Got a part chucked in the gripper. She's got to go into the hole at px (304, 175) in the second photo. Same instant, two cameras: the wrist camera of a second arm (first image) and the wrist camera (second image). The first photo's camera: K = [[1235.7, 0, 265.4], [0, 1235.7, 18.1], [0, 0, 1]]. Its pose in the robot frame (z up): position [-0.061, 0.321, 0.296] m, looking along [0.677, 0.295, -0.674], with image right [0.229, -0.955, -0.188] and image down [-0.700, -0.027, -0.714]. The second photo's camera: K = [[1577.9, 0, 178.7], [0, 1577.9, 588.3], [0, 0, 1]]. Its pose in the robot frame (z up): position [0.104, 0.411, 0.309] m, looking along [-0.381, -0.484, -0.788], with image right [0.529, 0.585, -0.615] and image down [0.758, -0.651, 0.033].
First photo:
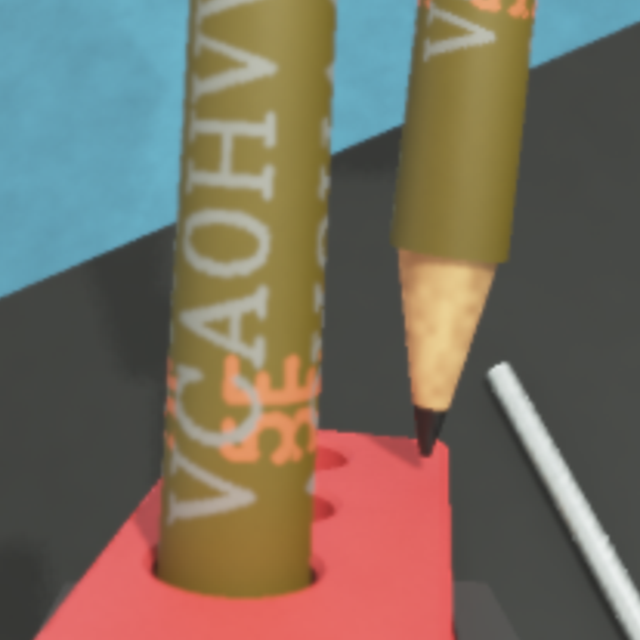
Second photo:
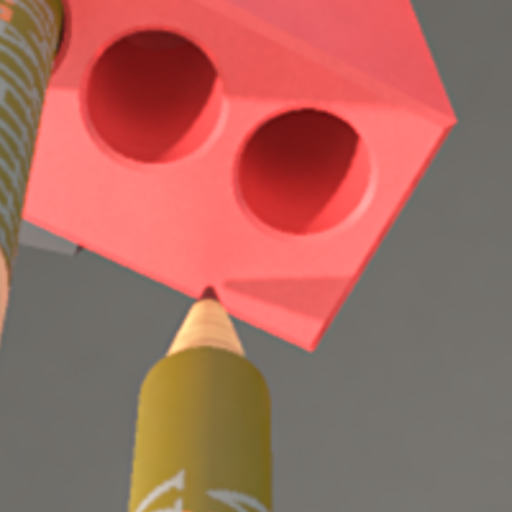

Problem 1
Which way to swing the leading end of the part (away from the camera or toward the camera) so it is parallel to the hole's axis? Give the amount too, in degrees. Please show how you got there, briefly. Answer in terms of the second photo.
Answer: Leading end at (209, 290)
30 mm back along its center line: (204, 433)
If it were straight, that would be at (213, 417)
The difference has a component of 15.0 px away from the camera
At about 8.25 px/mm, that's 15.0 / 8.25 = 1.8 mm
Its tail end leans asin(1.8 / 30) = 3° that way, so its leading end points toward the camera
Answer: Away, 3 degrees
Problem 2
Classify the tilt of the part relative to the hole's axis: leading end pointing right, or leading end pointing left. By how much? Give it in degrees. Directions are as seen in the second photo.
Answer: Right, 2 degrees
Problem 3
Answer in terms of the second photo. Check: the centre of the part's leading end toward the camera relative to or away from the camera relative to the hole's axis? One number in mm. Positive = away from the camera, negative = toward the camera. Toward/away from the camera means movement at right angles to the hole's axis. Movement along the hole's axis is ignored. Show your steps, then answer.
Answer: The second photo: leading end at (209, 290), hole at (304, 175)
The first photo: leading end at (424, 455), hole at (286, 451)
Let g be the gap along the axis, d the offset away from the second photo's camera, and s the offset to the right in the second photo
s ≈ -12.4 mm
In the second photo it looks 10.9 mm out along the axis: 0.38 g + 0.92 d + 0.08 s = 10.9
In the first photo it looks 0.4 mm out along the axis: 0.97 g + 0.12 d + 0.23 s = 0.4
Solving: g = 1.8 mm, d = 12.2 mm
Answer: +12.2
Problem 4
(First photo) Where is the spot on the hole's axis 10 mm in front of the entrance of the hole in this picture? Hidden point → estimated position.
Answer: (290, 368)
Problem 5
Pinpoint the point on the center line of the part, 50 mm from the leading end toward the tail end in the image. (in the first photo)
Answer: (472, 37)
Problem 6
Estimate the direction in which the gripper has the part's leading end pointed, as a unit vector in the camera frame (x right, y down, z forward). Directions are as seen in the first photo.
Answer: [-0.12, 0.99, -0.06]
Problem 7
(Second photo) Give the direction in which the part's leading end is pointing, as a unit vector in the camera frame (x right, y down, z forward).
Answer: [0.03, -0.65, 0.76]
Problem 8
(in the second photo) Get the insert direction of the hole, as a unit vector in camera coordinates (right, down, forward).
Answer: [0.00, -0.60, 0.80]
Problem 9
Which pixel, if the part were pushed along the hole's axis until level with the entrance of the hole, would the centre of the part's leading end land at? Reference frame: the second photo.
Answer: (209, 282)
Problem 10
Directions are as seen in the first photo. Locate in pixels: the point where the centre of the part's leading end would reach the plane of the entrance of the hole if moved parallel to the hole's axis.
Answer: (424, 472)
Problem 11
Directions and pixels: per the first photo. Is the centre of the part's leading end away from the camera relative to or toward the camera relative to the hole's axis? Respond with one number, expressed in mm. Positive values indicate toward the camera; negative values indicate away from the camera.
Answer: +4.6
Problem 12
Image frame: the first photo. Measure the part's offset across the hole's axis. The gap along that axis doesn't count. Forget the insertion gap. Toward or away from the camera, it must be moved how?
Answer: Away from the camera
